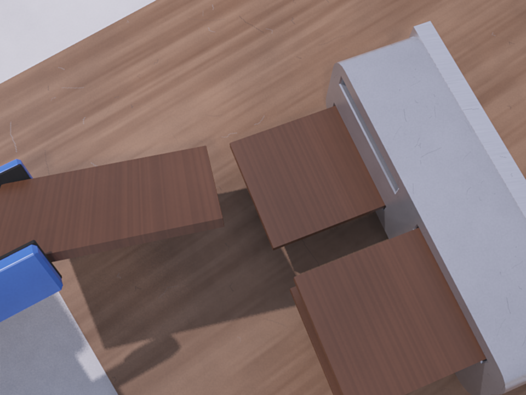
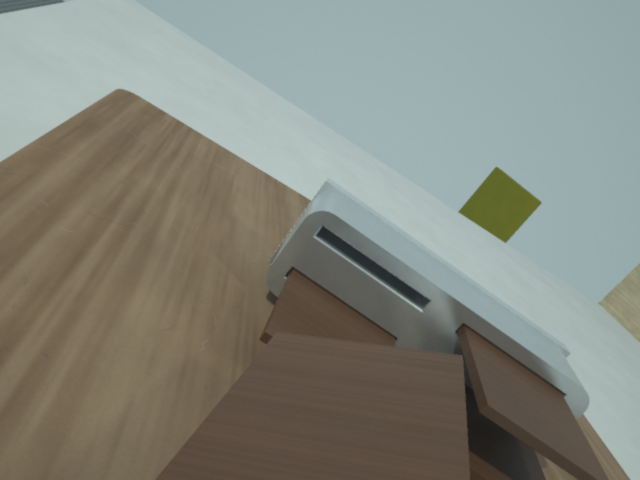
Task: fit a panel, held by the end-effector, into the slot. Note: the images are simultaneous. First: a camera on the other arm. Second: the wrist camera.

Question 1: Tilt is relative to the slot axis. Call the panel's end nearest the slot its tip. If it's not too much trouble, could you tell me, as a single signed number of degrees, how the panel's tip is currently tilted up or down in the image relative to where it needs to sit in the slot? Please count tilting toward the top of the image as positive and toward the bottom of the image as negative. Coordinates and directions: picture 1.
-9°
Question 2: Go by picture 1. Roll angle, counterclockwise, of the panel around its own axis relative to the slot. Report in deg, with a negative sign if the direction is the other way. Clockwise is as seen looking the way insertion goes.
+34
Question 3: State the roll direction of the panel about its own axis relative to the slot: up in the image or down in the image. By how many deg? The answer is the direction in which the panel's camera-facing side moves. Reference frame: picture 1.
Up, 34 deg
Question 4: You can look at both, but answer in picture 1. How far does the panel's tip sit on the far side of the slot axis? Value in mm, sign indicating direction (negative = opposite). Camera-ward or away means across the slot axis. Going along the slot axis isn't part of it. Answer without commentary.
-0.6
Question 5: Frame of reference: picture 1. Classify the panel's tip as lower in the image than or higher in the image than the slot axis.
Higher
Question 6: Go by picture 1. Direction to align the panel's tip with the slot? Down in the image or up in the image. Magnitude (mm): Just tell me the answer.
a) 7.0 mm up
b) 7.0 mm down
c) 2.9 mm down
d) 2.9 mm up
c
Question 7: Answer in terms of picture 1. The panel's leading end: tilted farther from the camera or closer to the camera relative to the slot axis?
Closer
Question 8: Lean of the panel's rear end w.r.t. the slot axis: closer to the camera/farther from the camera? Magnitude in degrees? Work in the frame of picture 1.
Farther, 3 deg
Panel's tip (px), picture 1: (214, 182)
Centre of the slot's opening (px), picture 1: (367, 133)
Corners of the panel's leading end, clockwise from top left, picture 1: (206, 145), (222, 218), (224, 226), (207, 153)
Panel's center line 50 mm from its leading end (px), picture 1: (103, 204)
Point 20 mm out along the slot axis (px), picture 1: (328, 147)
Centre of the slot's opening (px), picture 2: (373, 269)
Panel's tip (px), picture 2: (365, 349)
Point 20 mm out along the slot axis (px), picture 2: (372, 286)
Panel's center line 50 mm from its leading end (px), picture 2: (332, 440)
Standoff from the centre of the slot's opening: 76.1 mm
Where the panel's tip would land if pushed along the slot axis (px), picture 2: (371, 263)
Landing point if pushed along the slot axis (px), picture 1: (365, 127)
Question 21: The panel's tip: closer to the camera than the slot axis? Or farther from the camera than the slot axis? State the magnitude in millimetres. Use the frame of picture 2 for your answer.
Closer, 2.7 mm
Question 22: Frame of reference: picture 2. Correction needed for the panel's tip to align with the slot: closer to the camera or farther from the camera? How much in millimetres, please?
Farther, 2.7 mm
